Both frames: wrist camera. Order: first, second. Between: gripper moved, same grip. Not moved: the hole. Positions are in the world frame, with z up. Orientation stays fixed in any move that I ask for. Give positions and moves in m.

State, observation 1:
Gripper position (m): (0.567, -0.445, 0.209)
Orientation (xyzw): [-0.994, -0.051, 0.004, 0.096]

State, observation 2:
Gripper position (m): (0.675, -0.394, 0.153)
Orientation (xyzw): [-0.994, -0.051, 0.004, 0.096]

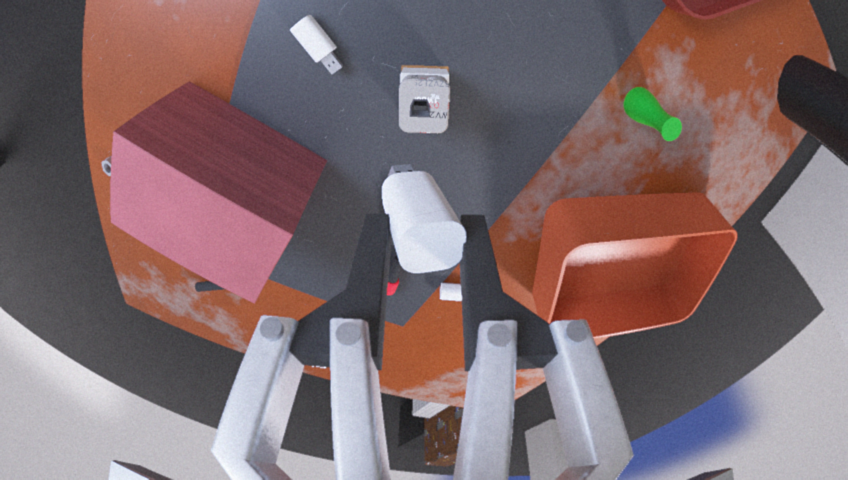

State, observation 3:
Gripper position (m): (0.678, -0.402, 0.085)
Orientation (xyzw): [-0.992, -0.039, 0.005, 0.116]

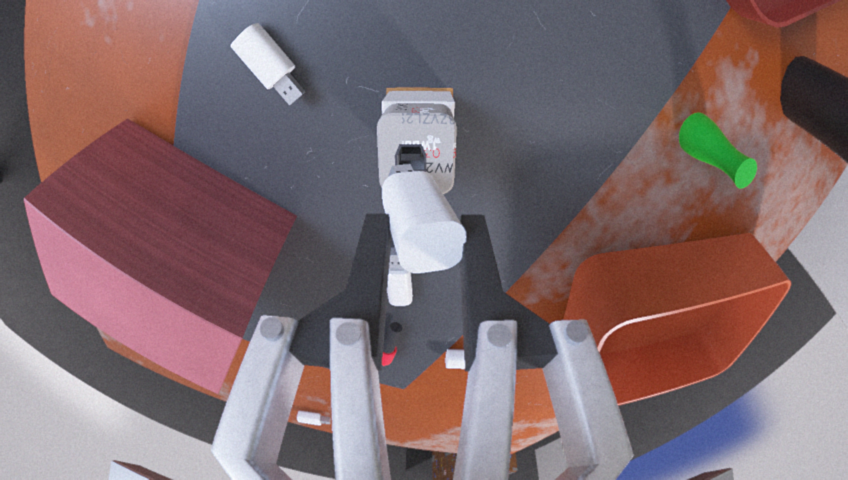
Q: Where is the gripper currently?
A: (0.678, -0.402, 0.085)
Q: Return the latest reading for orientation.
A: [-0.992, -0.039, 0.005, 0.116]
